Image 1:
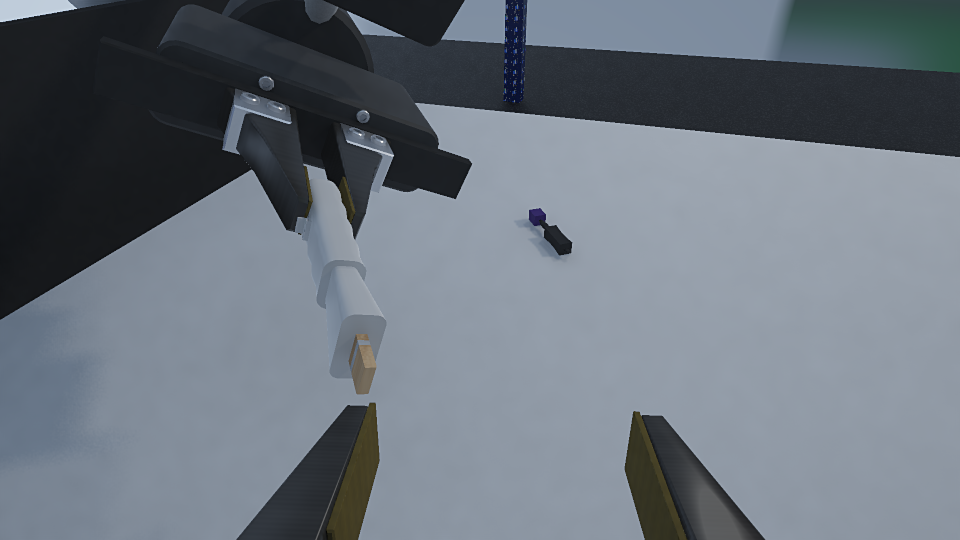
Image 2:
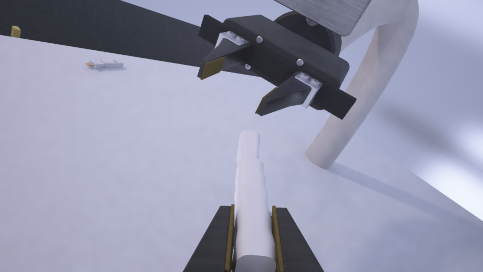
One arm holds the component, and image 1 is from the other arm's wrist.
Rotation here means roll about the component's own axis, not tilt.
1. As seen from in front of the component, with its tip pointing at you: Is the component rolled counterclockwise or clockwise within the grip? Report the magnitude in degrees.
Counterclockwise, 7 degrees
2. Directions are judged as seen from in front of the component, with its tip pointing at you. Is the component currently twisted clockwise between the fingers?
No
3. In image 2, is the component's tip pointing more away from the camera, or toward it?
Away
